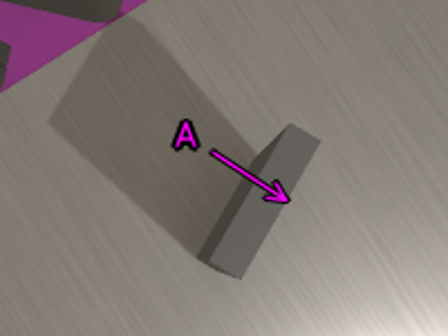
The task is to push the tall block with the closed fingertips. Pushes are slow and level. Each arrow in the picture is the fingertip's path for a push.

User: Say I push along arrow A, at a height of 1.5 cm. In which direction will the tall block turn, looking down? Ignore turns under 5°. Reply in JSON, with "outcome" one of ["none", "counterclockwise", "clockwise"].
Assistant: {"outcome": "clockwise"}
